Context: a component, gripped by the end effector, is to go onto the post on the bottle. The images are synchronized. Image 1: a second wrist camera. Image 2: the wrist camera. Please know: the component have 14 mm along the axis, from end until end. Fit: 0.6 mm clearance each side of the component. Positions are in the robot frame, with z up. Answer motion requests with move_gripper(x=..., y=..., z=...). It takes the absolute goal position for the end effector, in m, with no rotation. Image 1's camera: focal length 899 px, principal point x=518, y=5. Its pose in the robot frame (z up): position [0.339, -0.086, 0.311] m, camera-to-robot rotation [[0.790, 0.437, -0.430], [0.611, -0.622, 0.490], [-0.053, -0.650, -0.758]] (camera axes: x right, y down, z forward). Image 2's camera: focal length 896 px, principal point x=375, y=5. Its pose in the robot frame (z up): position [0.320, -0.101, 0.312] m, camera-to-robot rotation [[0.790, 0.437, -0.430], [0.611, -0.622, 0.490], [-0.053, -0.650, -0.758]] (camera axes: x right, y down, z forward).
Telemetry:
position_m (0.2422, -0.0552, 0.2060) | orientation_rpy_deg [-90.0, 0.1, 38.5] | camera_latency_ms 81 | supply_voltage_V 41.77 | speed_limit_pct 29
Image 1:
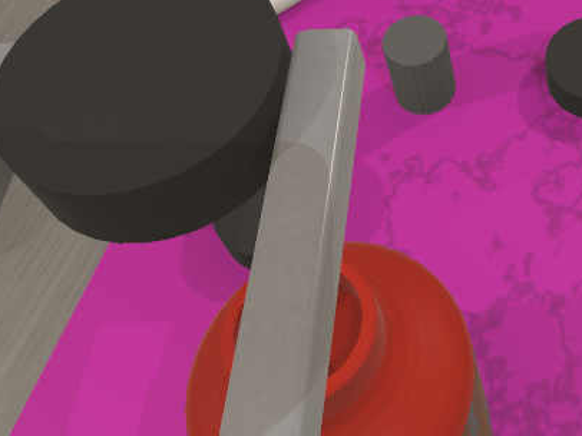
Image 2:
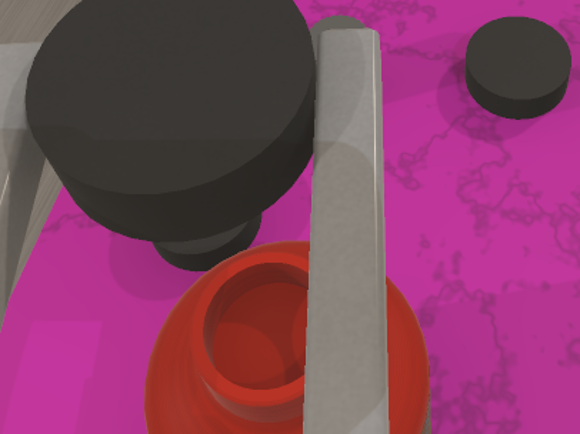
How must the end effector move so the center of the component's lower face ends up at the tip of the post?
move_gripper(x=0.2424, y=-0.0555, z=0.1268)
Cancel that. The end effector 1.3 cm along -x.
move_gripper(x=0.2292, y=-0.0552, z=0.2060)
